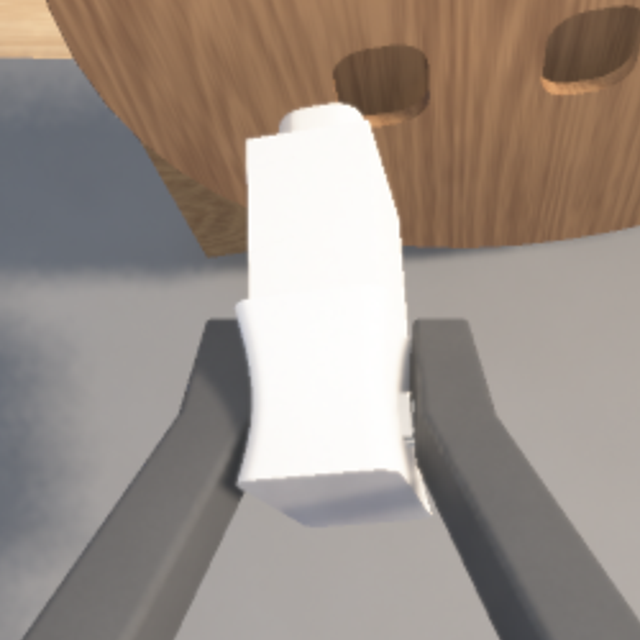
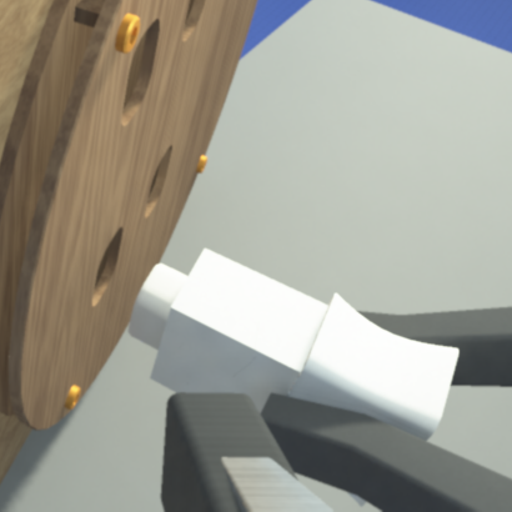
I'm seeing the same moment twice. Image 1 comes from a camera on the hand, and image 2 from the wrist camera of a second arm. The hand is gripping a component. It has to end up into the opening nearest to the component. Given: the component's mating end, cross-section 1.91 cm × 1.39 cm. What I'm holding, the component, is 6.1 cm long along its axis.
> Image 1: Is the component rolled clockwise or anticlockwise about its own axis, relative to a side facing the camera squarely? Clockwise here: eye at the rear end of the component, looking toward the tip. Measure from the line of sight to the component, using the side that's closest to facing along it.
Anticlockwise
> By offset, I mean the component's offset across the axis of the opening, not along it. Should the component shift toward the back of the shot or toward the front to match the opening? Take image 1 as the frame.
Toward the back
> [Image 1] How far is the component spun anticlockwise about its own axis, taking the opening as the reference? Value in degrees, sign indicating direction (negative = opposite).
5
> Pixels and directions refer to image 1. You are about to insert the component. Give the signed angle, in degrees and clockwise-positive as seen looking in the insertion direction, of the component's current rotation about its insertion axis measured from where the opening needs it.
-5°
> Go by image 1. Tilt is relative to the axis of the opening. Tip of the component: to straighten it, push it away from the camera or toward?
Away
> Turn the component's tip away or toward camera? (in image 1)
away
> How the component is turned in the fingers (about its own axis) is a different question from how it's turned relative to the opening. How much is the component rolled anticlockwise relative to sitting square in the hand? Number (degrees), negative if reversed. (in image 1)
12
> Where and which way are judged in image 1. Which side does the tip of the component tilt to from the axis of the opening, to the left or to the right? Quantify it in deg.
3° right
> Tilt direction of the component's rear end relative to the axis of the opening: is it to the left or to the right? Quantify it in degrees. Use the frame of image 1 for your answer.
3° left
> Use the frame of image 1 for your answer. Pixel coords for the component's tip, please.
[327, 137]
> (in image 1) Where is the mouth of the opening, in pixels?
[382, 88]
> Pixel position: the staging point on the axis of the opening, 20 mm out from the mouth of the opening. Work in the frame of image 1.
[396, 185]
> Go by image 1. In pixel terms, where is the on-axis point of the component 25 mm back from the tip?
[334, 275]
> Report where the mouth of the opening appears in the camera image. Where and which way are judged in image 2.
[107, 266]
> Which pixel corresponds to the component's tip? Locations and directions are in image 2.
[142, 298]
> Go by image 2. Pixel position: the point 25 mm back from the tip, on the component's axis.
[243, 349]
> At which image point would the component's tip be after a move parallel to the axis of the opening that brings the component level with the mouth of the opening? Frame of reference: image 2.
[93, 277]
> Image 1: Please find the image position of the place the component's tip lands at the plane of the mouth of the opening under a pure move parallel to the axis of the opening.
[320, 75]
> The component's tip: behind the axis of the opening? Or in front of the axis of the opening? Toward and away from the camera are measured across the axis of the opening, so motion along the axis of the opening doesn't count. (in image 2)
In front
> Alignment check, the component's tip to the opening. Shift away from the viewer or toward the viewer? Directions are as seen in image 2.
Away
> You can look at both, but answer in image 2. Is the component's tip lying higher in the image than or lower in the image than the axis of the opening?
Lower
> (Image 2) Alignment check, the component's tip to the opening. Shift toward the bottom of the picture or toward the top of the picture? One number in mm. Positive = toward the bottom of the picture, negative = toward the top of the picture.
-3.9
